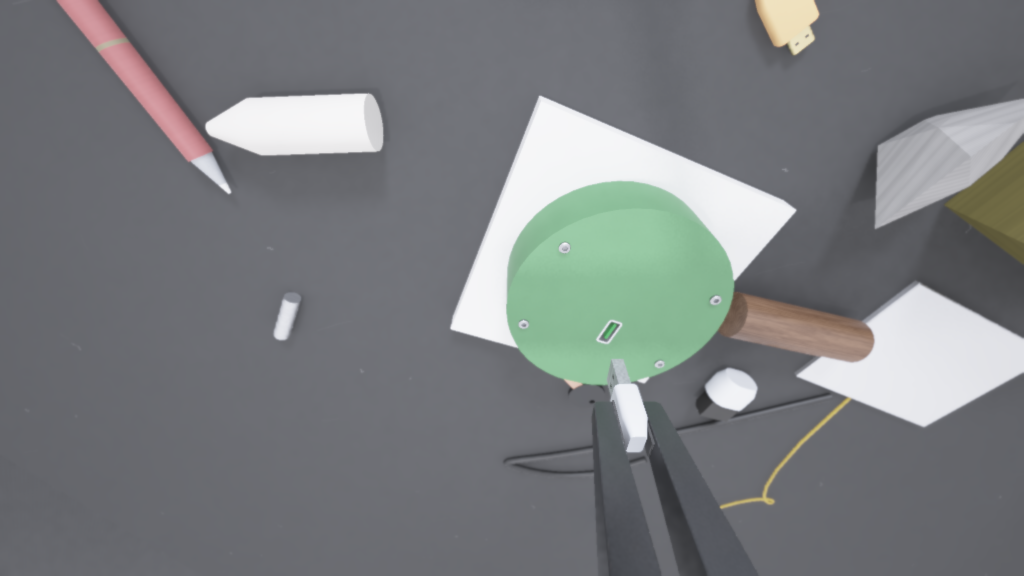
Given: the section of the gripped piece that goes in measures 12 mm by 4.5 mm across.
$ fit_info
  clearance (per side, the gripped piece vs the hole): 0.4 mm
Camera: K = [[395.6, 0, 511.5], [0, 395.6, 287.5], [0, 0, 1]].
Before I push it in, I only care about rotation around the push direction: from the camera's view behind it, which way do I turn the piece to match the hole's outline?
Clockwise

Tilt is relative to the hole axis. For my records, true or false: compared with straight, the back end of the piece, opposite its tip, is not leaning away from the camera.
False

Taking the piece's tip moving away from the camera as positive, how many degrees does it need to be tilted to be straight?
2°

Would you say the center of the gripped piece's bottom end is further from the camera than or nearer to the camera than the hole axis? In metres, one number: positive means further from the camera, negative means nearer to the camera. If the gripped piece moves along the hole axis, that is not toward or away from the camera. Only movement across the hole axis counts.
-0.017

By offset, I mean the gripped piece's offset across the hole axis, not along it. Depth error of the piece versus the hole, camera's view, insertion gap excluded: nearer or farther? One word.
nearer

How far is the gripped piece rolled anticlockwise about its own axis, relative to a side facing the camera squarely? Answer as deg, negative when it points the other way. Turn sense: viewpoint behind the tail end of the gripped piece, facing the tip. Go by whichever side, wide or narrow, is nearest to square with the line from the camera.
-19

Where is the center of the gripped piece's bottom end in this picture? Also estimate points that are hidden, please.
(614,369)

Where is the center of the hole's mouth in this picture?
(609,332)

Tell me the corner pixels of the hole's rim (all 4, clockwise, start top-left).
(611,321), (620,324), (607,342), (597,339)

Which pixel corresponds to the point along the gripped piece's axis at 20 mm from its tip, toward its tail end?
(628,415)

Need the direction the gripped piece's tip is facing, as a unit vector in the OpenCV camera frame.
[-0.02, -0.62, 0.79]

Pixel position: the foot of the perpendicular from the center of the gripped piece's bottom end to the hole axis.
(627,395)

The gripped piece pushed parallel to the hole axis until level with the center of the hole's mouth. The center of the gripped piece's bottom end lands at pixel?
(597,307)
